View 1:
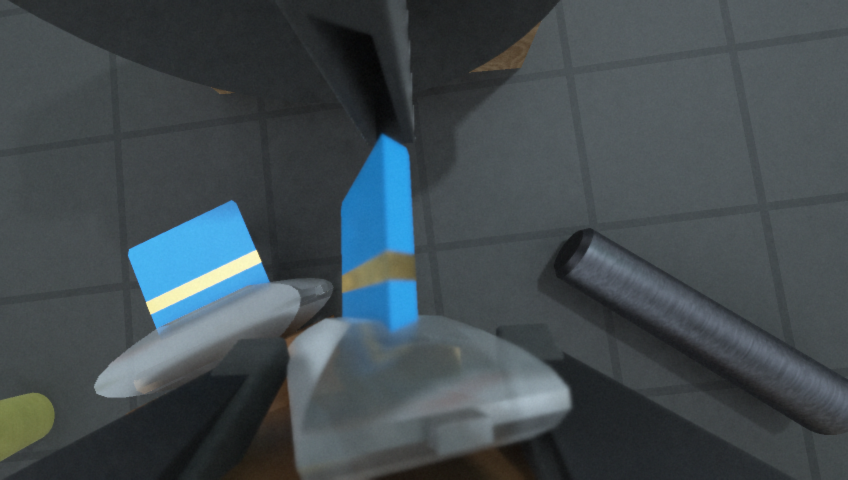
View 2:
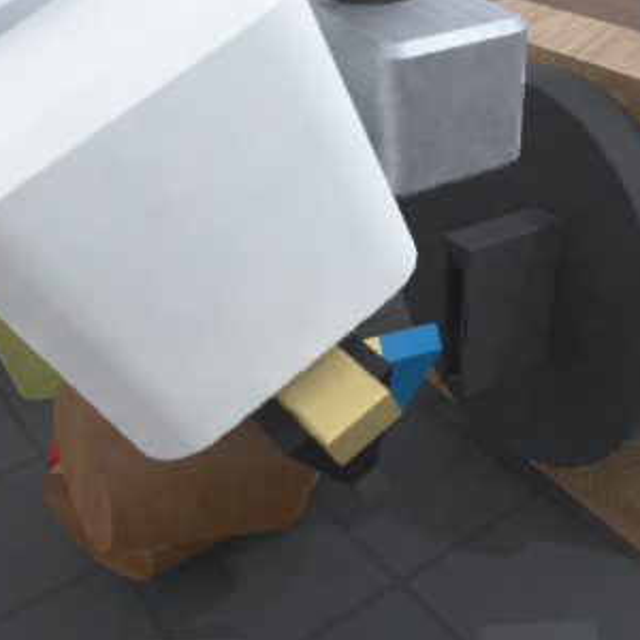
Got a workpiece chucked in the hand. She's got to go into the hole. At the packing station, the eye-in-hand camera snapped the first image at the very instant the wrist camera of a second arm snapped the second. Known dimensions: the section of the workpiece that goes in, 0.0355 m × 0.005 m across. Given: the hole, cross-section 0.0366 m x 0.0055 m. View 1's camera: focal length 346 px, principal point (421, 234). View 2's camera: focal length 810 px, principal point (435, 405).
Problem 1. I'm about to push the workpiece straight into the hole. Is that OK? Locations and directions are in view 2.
Not yet. Tilt the workpiece's back end 5° down in the image and 5° away from the camera, pivoting on its tip. Twist it 25° counterclockwise, as seen from its back end. Shift the workpiece 8.5 mm up in the image and 11.9 mm towards the camera. Then guide it straight in.
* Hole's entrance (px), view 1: (372, 99)
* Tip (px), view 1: (369, 177)
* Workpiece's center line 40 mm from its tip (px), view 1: (377, 409)
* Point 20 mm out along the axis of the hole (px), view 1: (379, 236)
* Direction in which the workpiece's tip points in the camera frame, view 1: [-0.06, -0.98, 0.19]
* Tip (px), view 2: (416, 374)
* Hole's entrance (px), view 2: (453, 321)
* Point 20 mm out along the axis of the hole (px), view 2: (382, 348)
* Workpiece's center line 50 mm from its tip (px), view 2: (225, 429)
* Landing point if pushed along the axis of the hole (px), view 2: (442, 363)
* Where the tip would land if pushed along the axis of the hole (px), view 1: (367, 135)
